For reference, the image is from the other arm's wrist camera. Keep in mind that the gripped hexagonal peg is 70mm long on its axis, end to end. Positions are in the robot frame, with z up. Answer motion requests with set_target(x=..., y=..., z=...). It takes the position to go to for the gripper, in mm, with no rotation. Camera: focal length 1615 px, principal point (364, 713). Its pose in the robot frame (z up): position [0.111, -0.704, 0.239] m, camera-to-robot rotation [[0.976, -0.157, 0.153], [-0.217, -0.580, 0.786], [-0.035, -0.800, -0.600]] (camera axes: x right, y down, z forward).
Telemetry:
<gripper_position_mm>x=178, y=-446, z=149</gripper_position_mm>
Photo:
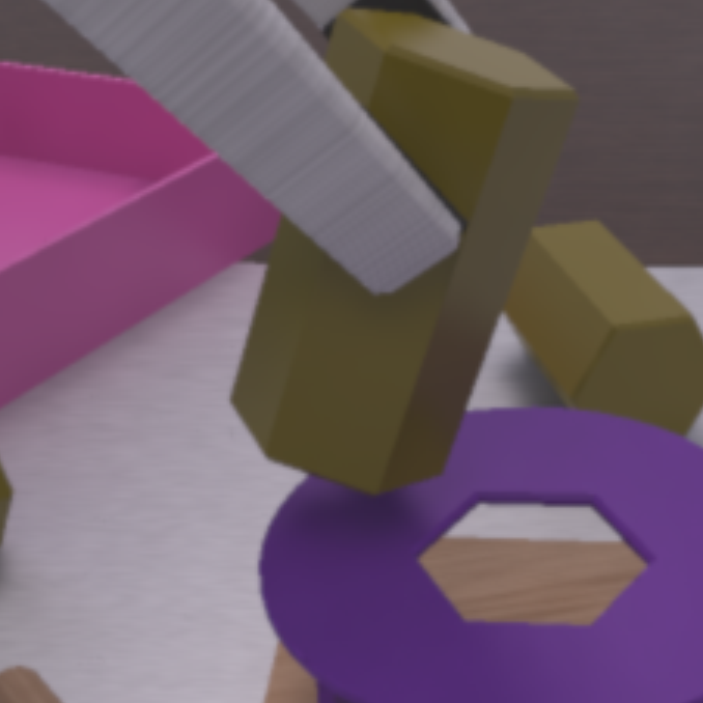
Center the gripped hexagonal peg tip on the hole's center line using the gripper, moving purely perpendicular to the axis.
set_target(x=208, y=-469, z=148)
